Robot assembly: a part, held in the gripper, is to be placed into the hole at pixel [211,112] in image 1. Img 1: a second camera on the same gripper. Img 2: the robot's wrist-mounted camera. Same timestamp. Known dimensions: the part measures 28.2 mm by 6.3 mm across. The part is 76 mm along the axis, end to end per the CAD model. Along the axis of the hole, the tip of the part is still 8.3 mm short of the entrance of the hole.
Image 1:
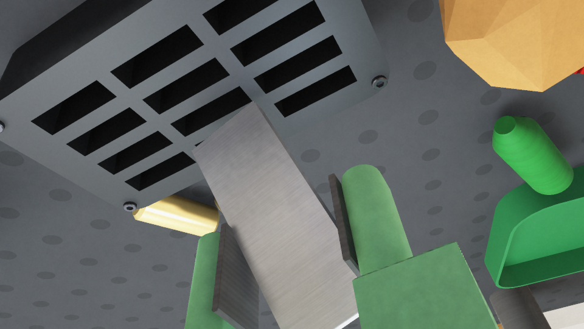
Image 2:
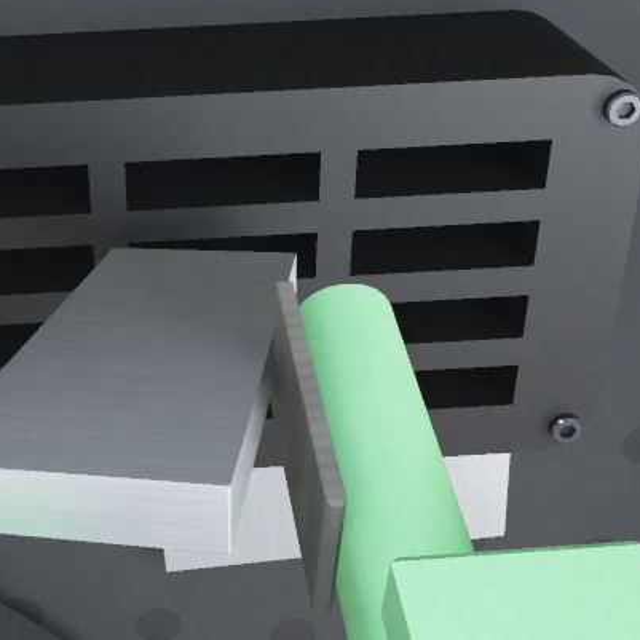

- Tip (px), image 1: (226,129)
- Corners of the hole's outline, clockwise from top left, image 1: (170,123), (239,85), (252,101), (185,137)
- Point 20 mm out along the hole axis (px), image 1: (212,153)
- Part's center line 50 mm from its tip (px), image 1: (294,246)
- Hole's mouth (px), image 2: (223,260)
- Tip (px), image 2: (203,269)
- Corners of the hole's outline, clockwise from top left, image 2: (128,242), (317,232), (315,278), (130,288)
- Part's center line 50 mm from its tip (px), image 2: (133,394)
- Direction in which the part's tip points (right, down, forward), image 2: [0.22, -0.22, 0.95]
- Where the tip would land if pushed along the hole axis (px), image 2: (198,243)
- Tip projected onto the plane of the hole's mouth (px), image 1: (225,113)
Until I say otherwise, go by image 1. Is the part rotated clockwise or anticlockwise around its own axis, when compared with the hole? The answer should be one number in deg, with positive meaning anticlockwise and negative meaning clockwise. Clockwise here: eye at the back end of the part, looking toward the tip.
1
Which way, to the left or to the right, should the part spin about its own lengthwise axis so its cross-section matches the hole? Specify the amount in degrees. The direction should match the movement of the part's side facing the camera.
Right, 1 degree
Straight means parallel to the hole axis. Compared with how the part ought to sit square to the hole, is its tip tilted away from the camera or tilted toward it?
Toward it
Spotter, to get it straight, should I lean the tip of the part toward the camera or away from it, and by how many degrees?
Away from the camera, 4°
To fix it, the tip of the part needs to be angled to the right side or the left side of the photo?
It needs to be angled to the right side.
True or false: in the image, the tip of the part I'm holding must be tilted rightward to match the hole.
True
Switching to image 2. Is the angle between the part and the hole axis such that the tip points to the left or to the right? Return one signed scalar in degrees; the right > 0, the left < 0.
12
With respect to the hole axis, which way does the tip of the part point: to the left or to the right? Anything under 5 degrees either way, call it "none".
Right
